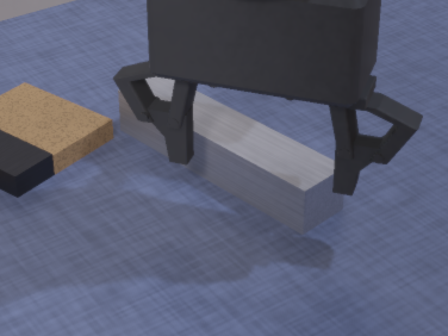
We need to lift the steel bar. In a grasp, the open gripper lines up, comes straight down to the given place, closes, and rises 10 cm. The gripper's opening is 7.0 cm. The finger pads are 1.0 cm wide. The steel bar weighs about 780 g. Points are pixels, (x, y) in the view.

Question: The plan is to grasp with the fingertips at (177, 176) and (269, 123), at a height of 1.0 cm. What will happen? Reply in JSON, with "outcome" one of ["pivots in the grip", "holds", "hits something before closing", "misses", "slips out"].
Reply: {"outcome": "holds"}
